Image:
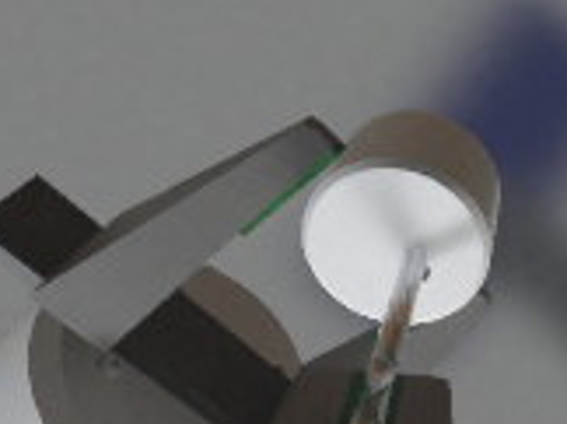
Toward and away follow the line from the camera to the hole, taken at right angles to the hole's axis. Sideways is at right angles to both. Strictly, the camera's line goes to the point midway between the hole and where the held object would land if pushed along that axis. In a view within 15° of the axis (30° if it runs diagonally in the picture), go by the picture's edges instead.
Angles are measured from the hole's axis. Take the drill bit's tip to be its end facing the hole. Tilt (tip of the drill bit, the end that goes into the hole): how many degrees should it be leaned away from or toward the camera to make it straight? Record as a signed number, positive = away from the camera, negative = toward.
7.0°
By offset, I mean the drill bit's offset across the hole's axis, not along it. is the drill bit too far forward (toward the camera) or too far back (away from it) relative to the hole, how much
too far forward, 3.7 mm
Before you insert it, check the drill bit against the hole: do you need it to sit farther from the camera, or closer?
Farther
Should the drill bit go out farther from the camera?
Yes
